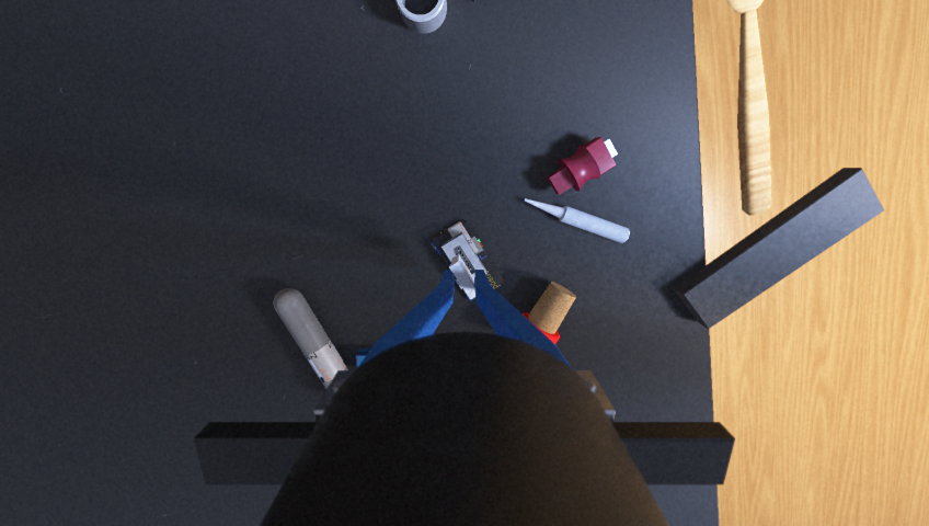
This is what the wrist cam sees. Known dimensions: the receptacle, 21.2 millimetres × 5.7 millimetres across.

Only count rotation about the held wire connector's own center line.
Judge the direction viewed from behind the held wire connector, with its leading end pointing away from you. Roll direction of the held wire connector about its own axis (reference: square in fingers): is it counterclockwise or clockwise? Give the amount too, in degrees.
Counterclockwise, 31.7°
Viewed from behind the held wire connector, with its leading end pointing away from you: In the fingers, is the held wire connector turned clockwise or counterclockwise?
Counterclockwise
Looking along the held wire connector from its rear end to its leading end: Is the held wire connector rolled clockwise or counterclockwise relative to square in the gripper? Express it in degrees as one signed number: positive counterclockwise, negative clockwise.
31.7
